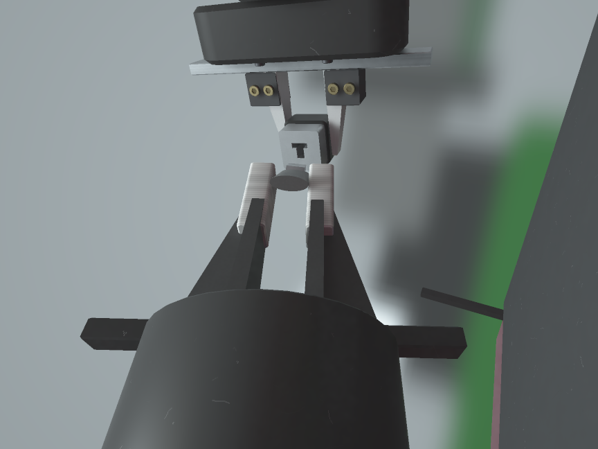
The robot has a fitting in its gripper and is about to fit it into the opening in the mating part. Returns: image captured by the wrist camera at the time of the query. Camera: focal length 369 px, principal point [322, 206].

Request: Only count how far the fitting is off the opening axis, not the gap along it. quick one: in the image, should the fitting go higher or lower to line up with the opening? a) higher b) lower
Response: b
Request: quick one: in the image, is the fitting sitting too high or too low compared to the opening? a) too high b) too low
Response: a
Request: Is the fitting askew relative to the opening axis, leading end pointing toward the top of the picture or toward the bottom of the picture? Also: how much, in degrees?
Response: Down, 21°
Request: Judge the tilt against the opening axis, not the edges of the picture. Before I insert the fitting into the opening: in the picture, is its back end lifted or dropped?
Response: Lifted
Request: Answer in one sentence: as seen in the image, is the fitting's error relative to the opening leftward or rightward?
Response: Its error is rightward.
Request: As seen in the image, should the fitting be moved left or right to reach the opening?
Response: Left
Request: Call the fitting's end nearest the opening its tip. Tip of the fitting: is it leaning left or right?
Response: Left.
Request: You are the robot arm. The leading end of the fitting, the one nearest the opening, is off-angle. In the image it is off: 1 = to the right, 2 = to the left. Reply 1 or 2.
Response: 2
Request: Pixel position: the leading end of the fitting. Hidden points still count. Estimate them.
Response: [297, 172]
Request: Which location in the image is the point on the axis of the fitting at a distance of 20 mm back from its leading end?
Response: [293, 177]
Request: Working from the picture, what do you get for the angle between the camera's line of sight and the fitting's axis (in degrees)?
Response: 8°
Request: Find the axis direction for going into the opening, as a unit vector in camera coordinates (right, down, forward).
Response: [0.29, -0.51, 0.81]
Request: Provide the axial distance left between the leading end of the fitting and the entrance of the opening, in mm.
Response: 26.4 mm
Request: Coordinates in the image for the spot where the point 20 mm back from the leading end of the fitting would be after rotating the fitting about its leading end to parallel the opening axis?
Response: [280, 193]
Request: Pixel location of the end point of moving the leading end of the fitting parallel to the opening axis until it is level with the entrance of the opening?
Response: [315, 150]
